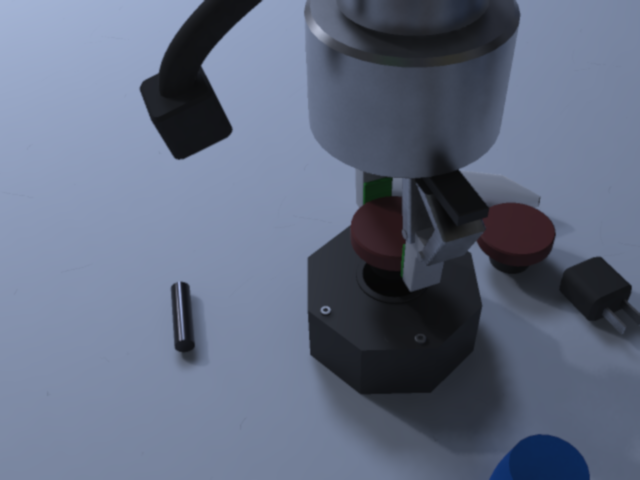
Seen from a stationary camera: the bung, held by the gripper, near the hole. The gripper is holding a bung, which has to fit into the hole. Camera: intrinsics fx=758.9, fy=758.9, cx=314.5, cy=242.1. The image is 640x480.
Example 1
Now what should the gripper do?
It's lined up and straight, so slide it straight in.

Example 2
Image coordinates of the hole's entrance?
[393, 273]

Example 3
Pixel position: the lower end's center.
[393, 262]

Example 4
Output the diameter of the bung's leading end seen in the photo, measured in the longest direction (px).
47

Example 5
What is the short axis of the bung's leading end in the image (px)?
34

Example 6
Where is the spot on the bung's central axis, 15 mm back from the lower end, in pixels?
[394, 242]

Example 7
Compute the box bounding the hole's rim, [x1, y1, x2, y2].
[362, 251, 423, 297]

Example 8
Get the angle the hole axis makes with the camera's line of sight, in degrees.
42.2

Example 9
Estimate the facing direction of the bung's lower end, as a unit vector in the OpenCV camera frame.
[0.03, 0.70, 0.71]

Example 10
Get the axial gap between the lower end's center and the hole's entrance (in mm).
9.2

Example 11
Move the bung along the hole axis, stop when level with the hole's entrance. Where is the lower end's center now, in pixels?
[392, 273]

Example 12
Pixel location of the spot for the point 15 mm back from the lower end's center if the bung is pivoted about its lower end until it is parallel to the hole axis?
[394, 242]

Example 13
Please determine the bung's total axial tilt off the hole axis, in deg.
0.0
